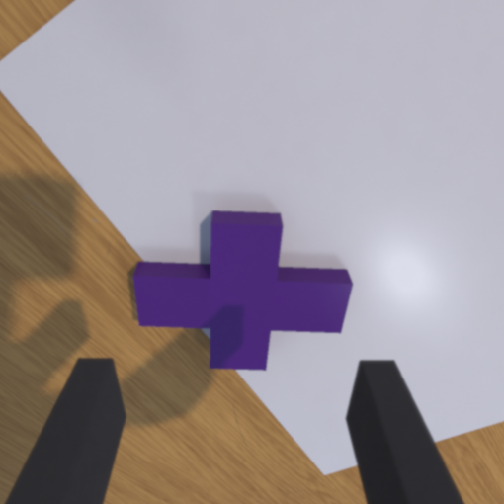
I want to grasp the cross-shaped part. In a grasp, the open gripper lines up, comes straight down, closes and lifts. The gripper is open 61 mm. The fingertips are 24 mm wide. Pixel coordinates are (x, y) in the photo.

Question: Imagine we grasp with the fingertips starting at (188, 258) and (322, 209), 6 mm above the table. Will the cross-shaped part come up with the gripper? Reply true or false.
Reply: false
